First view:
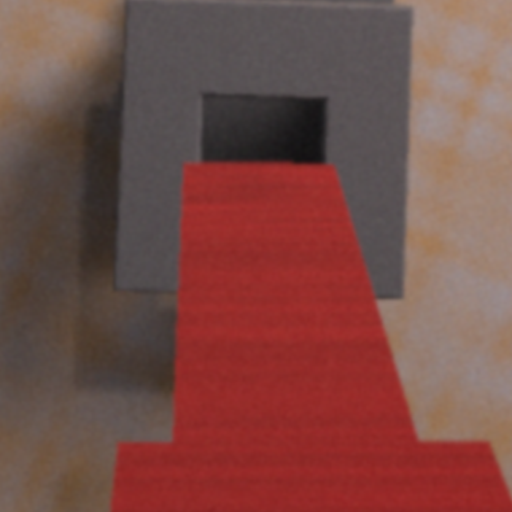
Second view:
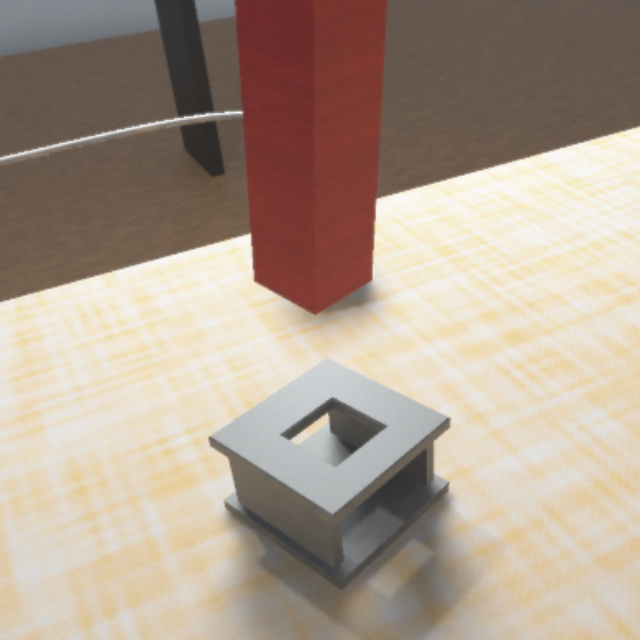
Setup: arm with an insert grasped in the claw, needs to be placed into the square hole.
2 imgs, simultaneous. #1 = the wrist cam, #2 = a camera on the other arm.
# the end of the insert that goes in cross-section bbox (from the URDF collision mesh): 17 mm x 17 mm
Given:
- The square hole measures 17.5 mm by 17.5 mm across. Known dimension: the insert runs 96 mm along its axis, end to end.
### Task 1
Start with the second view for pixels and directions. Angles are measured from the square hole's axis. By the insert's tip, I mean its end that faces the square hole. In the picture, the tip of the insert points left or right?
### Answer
left

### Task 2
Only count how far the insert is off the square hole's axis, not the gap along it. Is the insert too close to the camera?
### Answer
Yes.

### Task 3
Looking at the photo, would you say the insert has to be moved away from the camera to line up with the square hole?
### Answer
Yes

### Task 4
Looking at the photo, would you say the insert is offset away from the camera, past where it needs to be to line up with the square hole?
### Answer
No

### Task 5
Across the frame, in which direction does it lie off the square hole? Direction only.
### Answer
left

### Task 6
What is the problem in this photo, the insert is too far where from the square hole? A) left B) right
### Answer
A

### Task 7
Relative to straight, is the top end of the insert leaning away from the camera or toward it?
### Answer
It leans 4 degrees toward the camera.

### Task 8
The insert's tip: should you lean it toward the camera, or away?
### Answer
toward
